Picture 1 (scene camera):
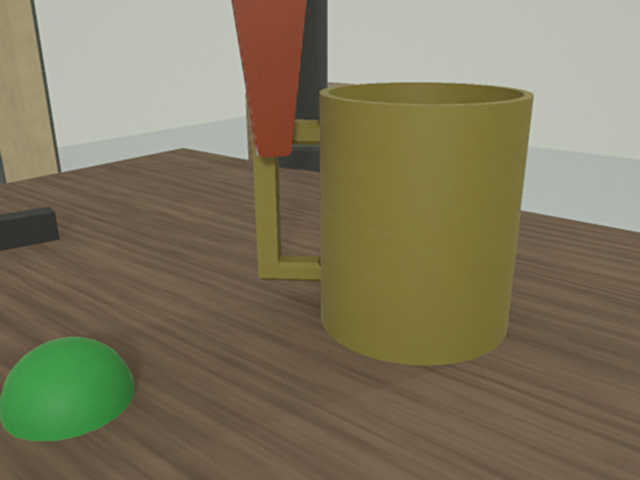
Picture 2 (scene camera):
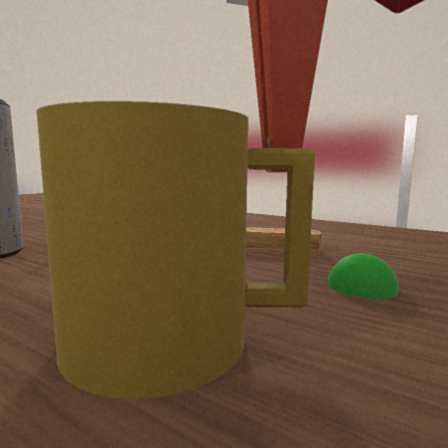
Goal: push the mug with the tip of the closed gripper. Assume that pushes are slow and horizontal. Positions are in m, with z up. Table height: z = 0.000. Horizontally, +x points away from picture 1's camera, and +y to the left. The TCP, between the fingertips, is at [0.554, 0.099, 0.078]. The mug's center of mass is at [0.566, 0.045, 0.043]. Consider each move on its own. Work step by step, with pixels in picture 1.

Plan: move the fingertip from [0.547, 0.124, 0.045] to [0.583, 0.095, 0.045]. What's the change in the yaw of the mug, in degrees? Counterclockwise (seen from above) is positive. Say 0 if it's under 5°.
Center of mass: [402, 227]
Path: [214, 240] to [290, 212]
Looking along the push, its line passes 0.050 m left of the center of mass.
Pushing on the left turns it clockwise.
Answer: -26

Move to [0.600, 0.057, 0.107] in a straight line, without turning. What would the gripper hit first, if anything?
Path of the gripper's tip: [272, 154] to [371, 70]
Height above the table: 0.078 m to 0.107 m
After 0.004 m, a finger hits the mug at [293, 128].
Answer: The mug
